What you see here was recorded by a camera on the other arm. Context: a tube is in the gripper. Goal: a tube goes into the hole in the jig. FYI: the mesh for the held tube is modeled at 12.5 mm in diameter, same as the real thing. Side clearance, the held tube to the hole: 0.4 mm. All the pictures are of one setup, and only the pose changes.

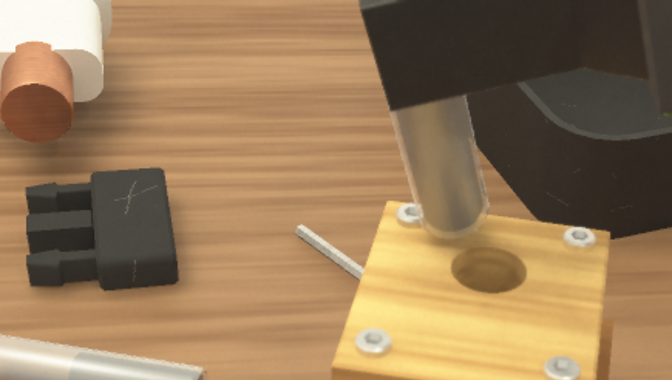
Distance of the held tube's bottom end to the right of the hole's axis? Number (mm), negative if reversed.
-6.7
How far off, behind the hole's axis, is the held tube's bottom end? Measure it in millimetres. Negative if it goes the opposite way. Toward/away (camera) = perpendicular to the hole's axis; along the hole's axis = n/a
8.9
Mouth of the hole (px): [488, 269]
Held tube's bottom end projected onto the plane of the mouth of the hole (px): [453, 236]

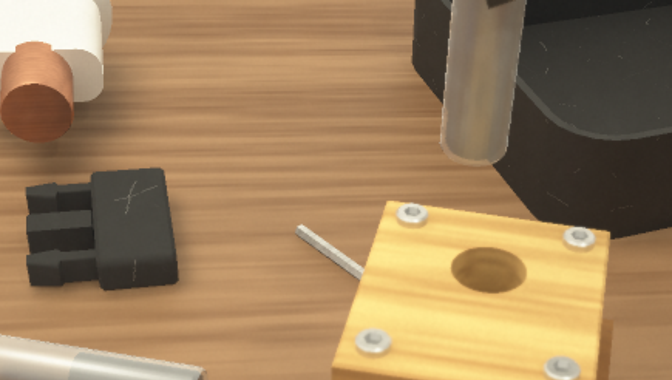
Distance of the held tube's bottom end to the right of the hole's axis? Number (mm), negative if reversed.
-4.9
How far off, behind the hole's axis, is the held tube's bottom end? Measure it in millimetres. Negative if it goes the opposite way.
28.9
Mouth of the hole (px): [488, 269]
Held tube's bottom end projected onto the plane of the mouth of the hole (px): [470, 175]

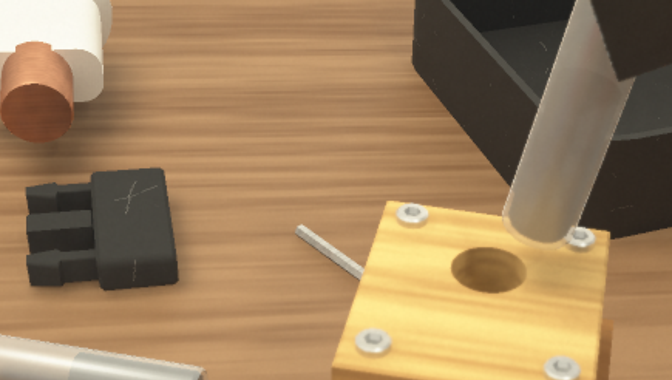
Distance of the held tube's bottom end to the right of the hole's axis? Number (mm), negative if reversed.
7.1
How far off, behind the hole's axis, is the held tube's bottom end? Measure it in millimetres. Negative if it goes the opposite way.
1.0
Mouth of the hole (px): [488, 269]
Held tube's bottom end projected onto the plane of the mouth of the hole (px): [530, 270]

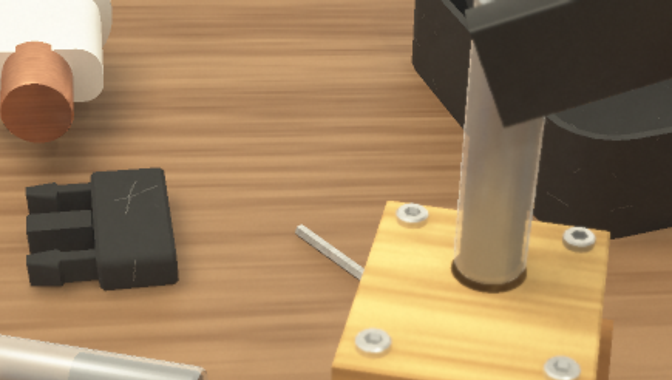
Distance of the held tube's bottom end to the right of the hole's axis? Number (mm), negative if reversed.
0.0
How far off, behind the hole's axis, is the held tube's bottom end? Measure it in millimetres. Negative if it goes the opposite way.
0.0
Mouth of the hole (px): [488, 269]
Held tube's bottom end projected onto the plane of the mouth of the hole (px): [488, 269]

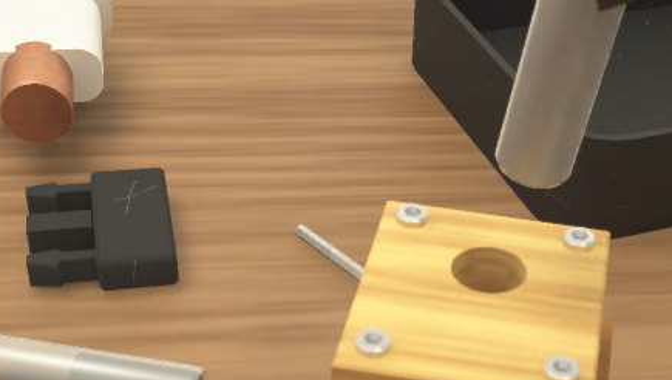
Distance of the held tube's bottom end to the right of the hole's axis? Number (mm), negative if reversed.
5.2
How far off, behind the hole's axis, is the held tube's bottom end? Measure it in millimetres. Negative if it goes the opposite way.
-1.3
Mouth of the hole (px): [488, 269]
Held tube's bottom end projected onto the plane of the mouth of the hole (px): [518, 277]
